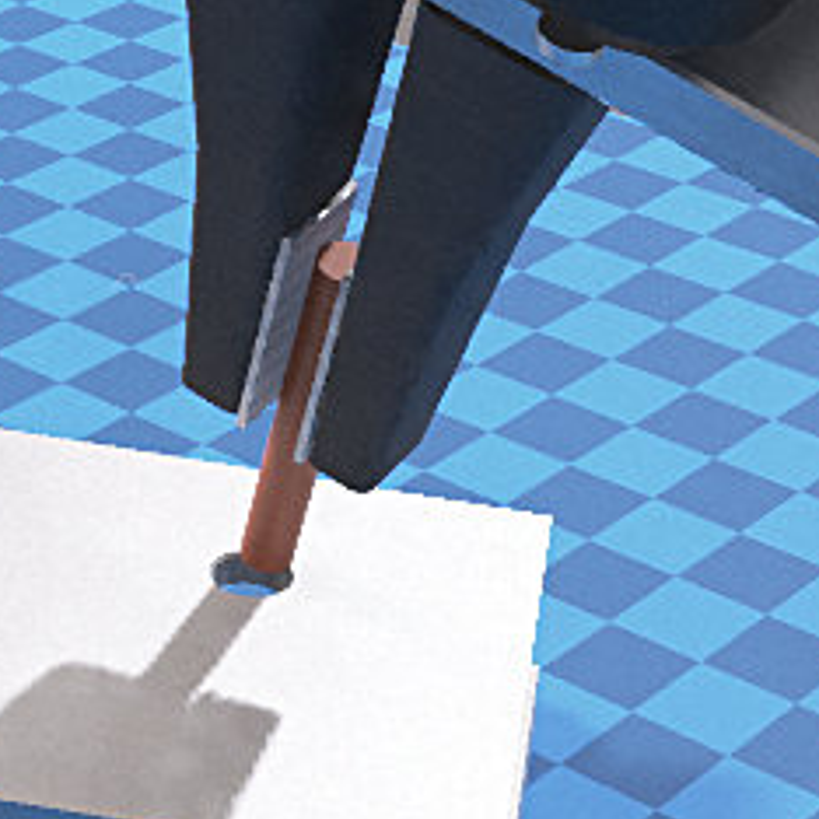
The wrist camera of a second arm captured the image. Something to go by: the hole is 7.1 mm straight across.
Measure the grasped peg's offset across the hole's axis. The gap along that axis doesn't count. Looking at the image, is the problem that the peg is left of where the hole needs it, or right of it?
It's right of it.
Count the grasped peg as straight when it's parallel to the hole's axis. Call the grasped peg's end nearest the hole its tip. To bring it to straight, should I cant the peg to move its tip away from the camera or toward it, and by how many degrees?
Tip toward the camera, 14.5°
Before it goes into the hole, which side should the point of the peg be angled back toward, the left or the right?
It should be angled back toward the right.
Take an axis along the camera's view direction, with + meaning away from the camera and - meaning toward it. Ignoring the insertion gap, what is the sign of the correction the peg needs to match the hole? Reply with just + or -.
-
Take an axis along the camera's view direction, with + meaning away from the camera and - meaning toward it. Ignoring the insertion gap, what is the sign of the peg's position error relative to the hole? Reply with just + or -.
+
